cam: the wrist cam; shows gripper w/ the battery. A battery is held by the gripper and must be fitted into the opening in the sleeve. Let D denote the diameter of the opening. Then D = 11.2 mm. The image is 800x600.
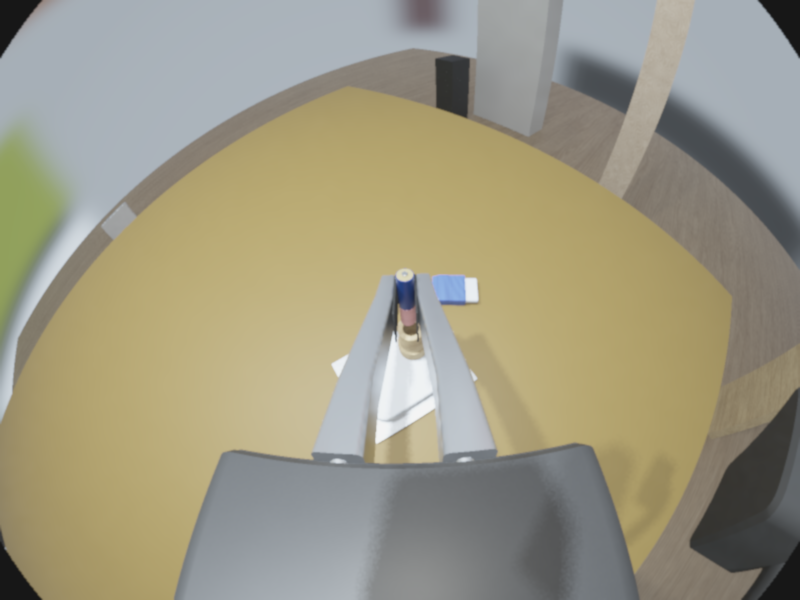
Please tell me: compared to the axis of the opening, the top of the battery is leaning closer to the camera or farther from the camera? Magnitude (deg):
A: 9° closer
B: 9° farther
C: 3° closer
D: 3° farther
B
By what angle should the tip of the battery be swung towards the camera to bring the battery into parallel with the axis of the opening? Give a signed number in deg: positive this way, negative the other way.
-9
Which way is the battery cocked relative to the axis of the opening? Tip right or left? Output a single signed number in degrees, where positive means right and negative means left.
-1
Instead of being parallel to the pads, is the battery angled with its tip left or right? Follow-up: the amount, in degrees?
0°
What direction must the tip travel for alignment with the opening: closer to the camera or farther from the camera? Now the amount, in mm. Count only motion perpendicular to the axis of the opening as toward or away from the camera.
3.8 mm closer
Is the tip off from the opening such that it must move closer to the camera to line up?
Yes
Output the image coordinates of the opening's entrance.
(411, 328)
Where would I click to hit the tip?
(408, 319)
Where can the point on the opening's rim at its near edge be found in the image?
(411, 335)
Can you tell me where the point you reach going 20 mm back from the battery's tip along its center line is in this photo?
(406, 301)
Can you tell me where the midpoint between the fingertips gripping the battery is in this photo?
(406, 287)
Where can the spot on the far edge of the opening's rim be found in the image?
(410, 320)
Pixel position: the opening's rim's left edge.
(403, 328)
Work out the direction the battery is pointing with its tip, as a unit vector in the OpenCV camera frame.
[0.07, 0.63, 0.78]
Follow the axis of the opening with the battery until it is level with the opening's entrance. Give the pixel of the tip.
(408, 323)
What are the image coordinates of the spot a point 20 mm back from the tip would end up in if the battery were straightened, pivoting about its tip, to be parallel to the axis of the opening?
(406, 305)
